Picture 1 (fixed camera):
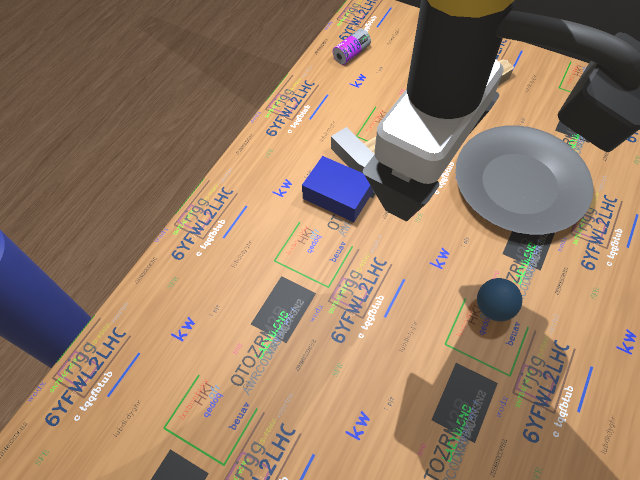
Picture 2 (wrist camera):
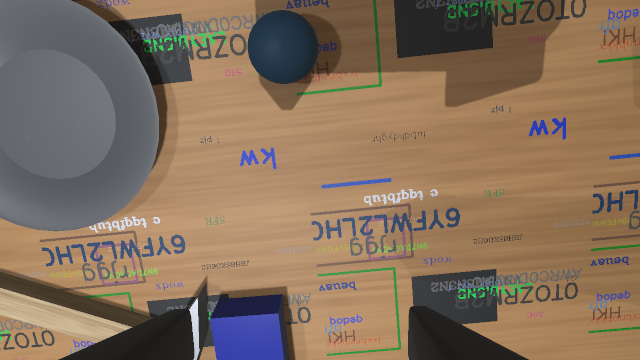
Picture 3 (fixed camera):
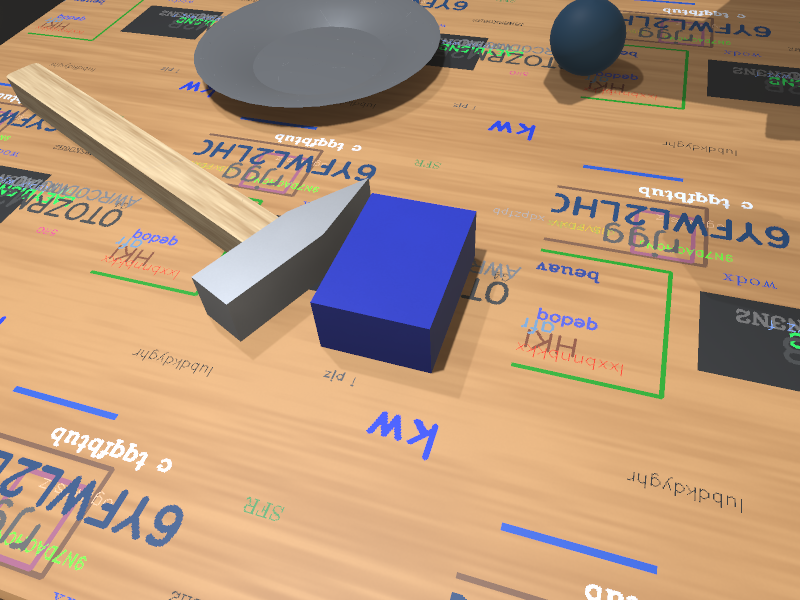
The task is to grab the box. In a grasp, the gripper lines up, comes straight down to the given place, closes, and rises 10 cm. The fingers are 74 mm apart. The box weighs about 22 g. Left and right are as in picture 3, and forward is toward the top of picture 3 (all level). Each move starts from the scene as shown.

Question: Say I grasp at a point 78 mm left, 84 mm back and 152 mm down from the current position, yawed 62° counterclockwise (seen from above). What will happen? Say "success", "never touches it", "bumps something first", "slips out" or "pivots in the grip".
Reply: bumps something first

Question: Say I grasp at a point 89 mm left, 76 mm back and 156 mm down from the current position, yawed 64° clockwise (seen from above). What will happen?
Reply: A finger hits the box on the way in.

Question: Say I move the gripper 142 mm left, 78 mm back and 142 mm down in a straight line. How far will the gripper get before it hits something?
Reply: About 208 mm
